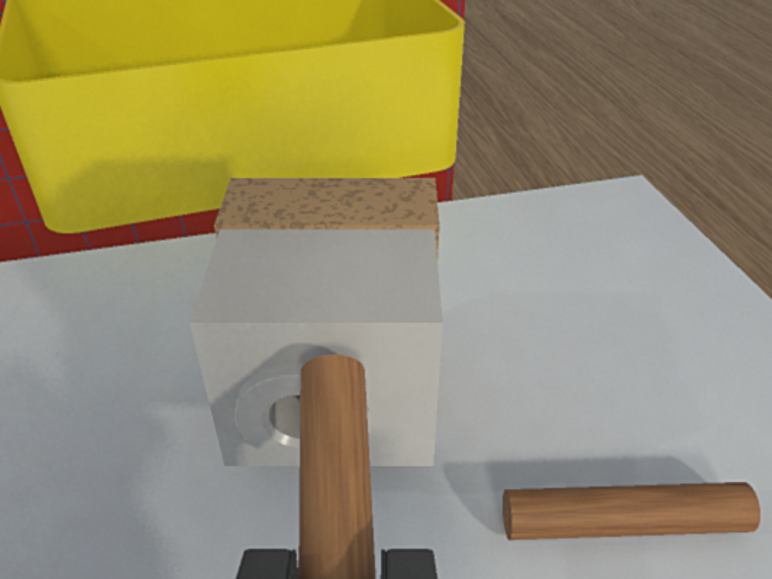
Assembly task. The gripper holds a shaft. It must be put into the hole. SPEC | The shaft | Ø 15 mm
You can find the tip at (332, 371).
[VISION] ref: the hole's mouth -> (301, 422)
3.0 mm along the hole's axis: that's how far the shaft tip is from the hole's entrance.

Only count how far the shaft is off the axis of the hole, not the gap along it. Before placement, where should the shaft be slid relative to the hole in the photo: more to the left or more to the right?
It should be slid more to the left.

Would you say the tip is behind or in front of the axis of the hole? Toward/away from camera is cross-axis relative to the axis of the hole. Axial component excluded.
In front

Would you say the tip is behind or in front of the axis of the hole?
In front

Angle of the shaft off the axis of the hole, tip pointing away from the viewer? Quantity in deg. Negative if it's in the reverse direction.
-13

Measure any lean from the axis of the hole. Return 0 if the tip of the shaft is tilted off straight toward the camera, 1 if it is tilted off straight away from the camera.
0
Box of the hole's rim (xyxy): [267, 399, 335, 443]
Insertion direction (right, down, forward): [0.00, -0.65, 0.76]
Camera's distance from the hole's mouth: 18.3 cm
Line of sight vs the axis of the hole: 50°
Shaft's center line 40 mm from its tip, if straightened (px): (319, 523)
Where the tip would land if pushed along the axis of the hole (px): (333, 362)
